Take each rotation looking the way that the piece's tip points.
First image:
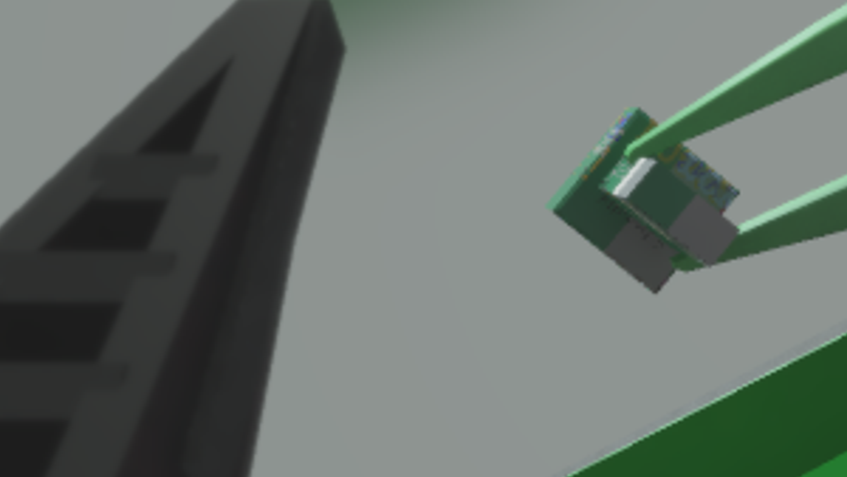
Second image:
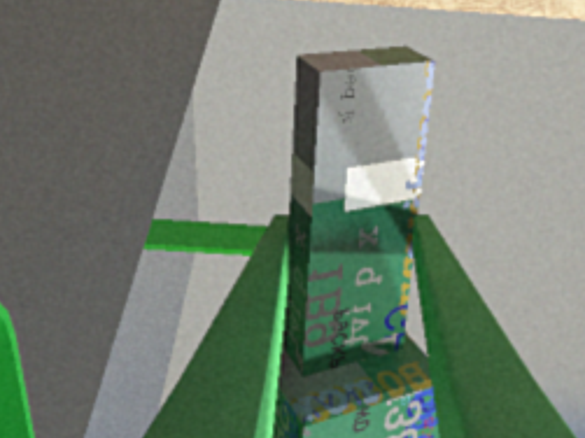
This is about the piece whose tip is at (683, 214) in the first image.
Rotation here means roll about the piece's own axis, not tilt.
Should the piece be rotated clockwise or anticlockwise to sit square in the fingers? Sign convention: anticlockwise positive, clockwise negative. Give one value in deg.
27
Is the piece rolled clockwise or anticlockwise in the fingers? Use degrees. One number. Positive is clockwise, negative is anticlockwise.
27
